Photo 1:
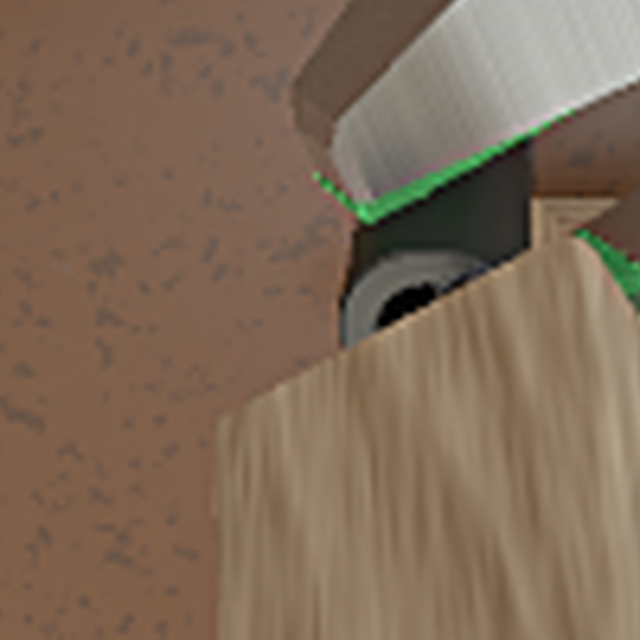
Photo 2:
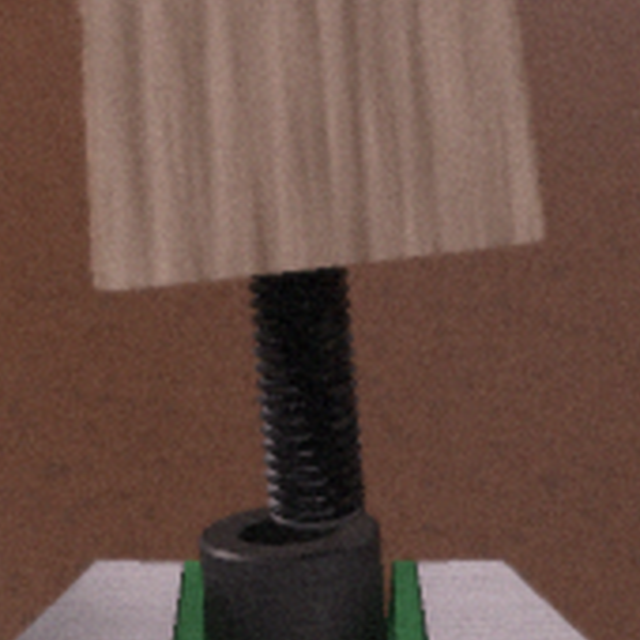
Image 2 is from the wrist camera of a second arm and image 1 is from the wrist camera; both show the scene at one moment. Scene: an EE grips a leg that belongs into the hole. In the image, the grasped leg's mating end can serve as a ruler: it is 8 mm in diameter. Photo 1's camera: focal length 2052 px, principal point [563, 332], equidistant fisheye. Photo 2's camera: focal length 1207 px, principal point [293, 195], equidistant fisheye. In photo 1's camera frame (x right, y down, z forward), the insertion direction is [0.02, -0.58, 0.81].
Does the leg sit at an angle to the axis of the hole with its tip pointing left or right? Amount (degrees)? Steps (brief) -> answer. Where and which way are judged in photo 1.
Tip at [481, 305]
30 mm back along its center line: [503, 541]
If it were straight, that would be at [459, 555]
The difference has a component of 42.3 px right
At about 14.61 px/mm, that's 42.3 / 14.61 = 2.9 mm
Its back end leans asin(2.9 / 30) = 6° that way, so its tip points left
=> Left, 6°
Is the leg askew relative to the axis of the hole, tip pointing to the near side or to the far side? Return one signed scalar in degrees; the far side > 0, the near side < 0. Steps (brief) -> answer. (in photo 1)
If it were straight, the leg would be seen about 35° from end-on
It's seen about 33° from end-on
Its back end leans 35 - 33 = 2° to the near side, so its tip points to the far side
=> 2
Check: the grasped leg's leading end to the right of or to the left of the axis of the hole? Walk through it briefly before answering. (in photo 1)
Tip at [481, 305], hole at [430, 329]
Gap along the axis ≈ 2.9 mm
Pushed straight in, it lands at [483, 284]
Its miss has a component of 47.4 px right
Scale that way ≈ 12.18 px/mm
Offset = 47.4 / 12.18 = 3.9 mm
=> Right
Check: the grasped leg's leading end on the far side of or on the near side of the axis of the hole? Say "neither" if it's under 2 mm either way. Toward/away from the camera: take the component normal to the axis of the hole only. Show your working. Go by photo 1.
Photo 1: tip at [481, 305], hole at [430, 329]
Photo 2: tip at [317, 511], hole at [288, 527]
Let g be the gap along the axis, d the offset away from photo 1's camera, and s the offset to the right in photo 1
s ≈ 3.9 mm
In photo 1 it looks -2.4 mm out along the axis: 0.58 g + 0.81 d - 0.02 s = -2.4
In photo 2 it looks 1.1 mm out along the axis: 0.95 g + 0.15 d - 0.26 s = 1.1
Solving: g = 3.0 mm, d = -5.0 mm
=> Near side
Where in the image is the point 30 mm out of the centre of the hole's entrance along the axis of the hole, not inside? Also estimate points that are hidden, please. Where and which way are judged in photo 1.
[401, 573]
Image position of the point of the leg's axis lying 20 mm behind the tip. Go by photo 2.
[297, 268]
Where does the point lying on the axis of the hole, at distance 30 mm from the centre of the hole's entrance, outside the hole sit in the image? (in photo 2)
[257, 175]
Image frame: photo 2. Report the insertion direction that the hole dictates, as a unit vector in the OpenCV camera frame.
[0.08, 1.00, 0.03]
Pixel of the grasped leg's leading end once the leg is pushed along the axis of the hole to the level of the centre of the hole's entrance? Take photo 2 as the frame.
[320, 546]
